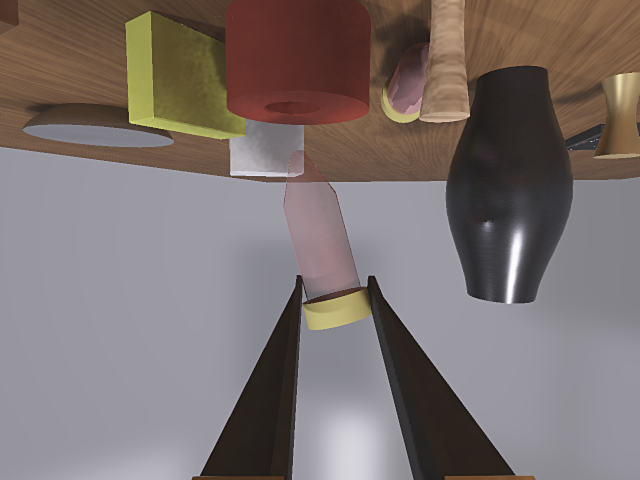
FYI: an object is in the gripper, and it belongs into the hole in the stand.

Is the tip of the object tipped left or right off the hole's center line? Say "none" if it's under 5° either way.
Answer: left
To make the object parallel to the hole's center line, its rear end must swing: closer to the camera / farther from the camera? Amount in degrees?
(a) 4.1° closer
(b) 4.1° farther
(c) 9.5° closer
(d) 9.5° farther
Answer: d
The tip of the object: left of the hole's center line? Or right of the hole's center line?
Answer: right
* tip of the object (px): [297, 152]
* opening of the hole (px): [293, 109]
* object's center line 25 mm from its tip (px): [311, 206]
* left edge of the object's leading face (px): [290, 154]
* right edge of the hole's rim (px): [320, 110]
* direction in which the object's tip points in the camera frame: [-0.25, -0.97, 0.06]
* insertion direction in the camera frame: [0.01, -1.00, -0.09]
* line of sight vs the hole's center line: 76.7°
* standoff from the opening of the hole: 19.5 mm
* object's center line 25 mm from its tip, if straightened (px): [297, 208]
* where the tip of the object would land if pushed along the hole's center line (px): [297, 107]
